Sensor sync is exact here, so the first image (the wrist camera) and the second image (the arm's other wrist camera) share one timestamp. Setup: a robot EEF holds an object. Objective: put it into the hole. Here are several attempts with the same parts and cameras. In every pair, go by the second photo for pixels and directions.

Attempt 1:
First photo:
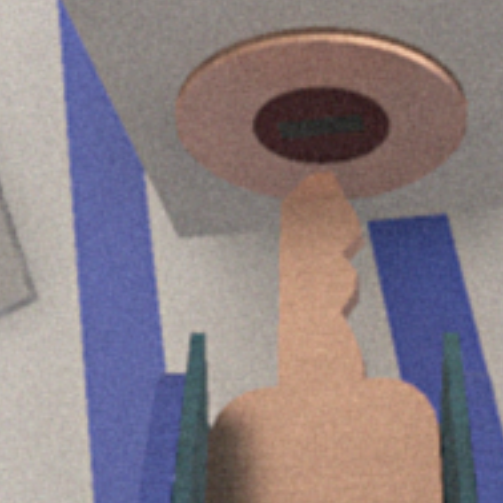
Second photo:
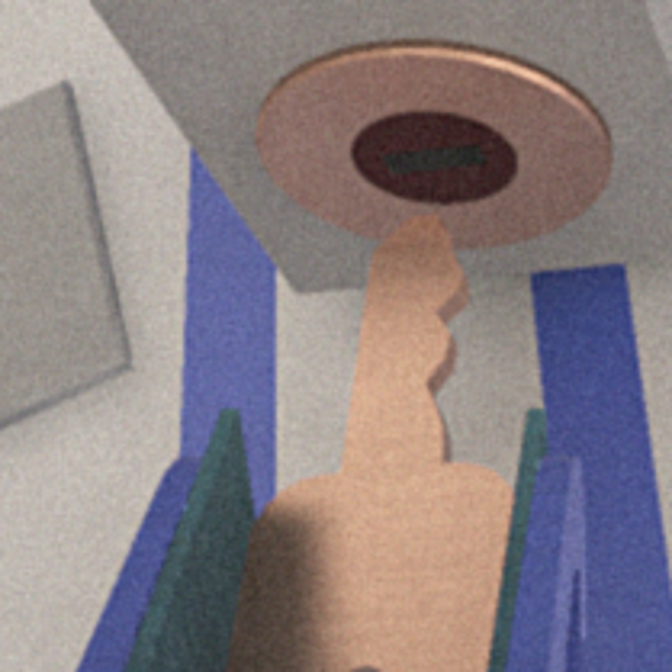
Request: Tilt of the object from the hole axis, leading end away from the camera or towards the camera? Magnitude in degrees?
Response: 0°

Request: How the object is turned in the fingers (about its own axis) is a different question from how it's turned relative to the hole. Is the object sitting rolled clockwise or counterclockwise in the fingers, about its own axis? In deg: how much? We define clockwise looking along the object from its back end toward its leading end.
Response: counterclockwise, 10°

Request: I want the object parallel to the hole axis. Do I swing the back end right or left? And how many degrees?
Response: 0°

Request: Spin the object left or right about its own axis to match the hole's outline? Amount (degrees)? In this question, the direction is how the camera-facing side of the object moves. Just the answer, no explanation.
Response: 0°

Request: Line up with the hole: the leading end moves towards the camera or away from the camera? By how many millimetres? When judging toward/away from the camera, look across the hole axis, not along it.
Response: away, 0.2 mm

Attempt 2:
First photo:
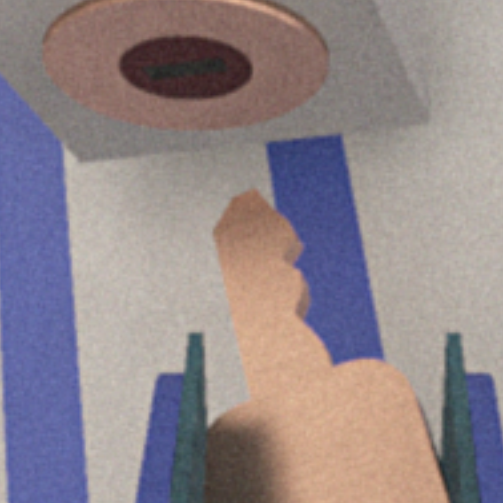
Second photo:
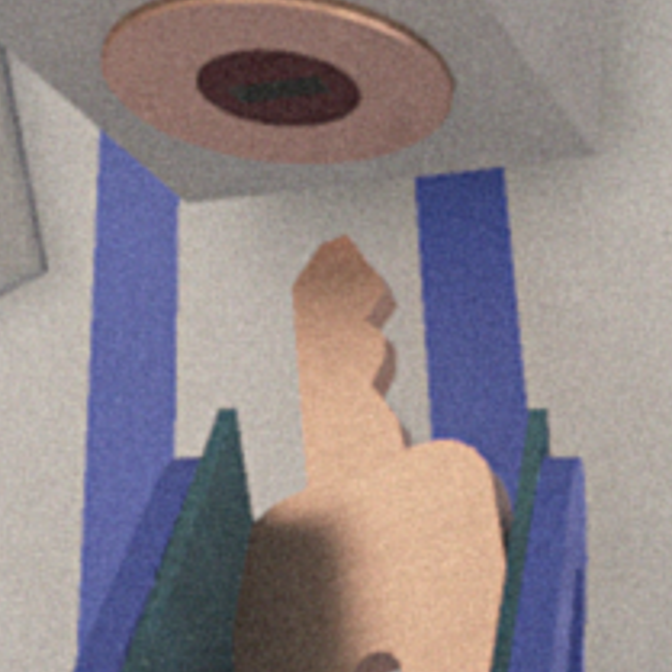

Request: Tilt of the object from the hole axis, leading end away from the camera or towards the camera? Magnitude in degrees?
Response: away, 16°

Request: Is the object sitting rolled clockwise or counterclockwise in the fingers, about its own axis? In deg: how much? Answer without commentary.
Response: counterclockwise, 18°

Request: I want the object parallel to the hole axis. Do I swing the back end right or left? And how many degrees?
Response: left, 10°

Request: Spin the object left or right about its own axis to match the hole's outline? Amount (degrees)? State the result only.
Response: right, 2°

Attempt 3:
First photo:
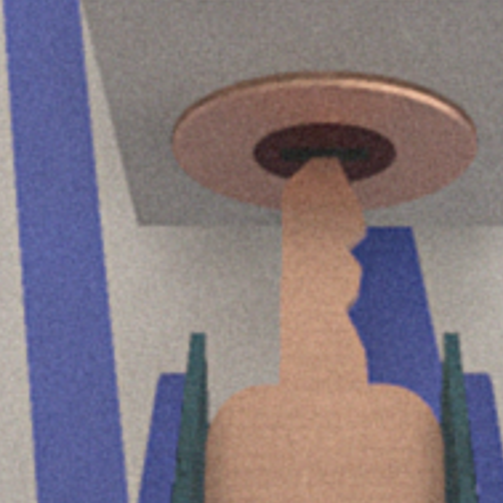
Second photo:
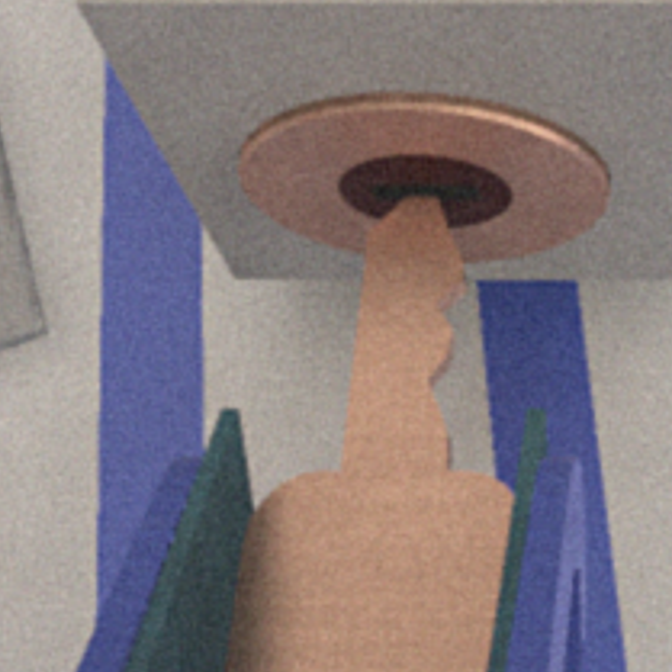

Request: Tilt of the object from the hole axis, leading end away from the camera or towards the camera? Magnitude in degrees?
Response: 0°

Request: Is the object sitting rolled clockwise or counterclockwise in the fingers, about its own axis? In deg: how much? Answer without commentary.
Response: 0°

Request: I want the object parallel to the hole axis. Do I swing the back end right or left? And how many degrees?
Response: 0°

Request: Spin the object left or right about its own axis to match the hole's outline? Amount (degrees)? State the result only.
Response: 0°

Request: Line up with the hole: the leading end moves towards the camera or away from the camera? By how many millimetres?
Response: 0.0 mm

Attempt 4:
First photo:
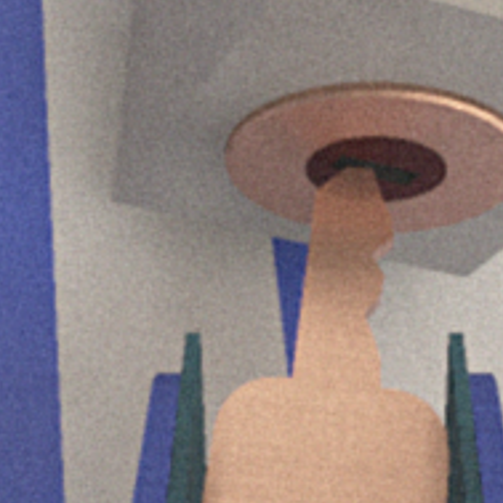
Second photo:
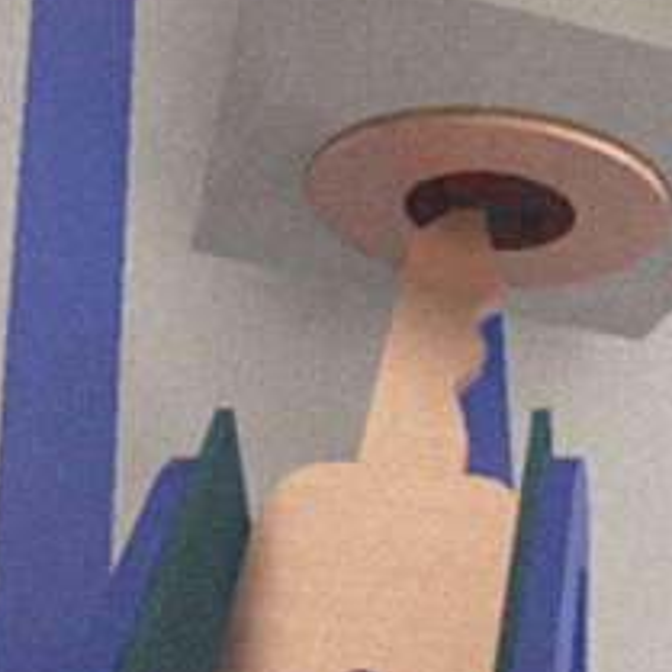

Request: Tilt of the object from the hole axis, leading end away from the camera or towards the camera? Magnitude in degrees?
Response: away, 1°

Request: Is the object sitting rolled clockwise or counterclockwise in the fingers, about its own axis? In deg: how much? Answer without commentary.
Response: 0°

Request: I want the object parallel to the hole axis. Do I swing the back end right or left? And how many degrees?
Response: right, 5°

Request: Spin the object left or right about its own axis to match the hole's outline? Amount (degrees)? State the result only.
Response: right, 24°

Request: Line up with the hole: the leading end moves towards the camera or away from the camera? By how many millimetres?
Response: towards, 0.6 mm
